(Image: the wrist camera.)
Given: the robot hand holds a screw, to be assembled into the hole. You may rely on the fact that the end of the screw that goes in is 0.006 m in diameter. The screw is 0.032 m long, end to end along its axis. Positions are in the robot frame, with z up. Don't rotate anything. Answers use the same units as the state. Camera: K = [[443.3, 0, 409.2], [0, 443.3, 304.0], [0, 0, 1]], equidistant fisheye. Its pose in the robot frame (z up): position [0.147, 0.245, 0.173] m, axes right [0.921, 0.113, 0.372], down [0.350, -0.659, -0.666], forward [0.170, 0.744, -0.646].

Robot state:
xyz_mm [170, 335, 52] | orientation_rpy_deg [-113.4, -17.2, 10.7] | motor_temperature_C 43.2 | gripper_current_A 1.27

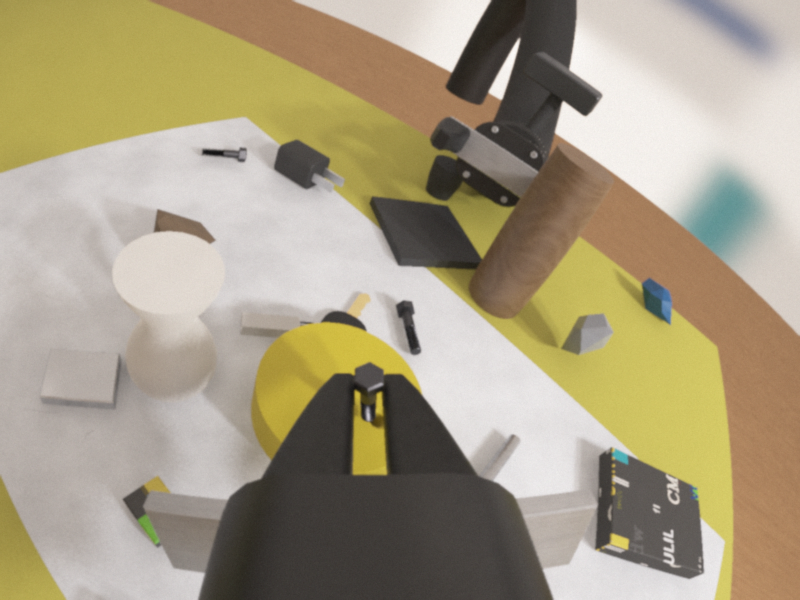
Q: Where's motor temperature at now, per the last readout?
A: 43.2 C
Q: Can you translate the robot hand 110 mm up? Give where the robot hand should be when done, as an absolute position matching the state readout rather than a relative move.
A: [170, 335, 162]
